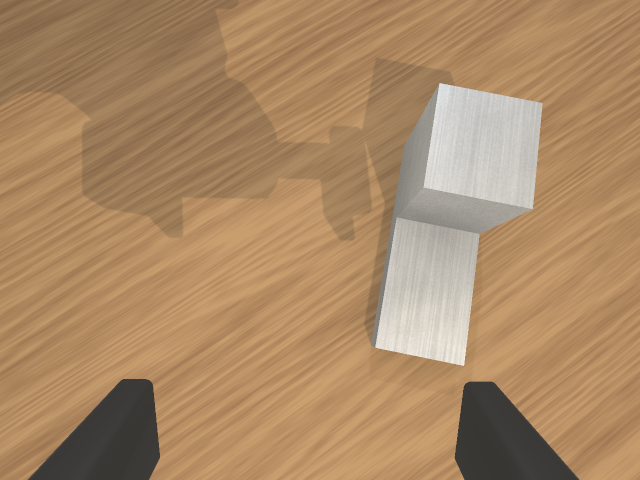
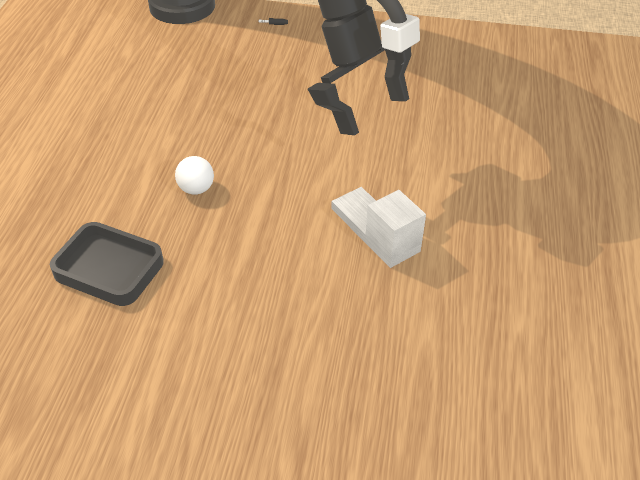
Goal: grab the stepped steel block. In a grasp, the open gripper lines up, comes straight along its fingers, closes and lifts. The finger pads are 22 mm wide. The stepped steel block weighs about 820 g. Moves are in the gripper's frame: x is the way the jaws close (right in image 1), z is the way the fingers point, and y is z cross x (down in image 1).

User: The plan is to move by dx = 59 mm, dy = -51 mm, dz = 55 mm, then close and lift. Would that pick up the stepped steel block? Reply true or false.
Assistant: false

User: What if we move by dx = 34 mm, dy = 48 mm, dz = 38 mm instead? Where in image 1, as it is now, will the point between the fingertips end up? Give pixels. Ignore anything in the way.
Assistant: [405, 463]

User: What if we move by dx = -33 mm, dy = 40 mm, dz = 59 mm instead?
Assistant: [226, 402]

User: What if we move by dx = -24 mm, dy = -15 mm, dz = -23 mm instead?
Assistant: [154, 446]
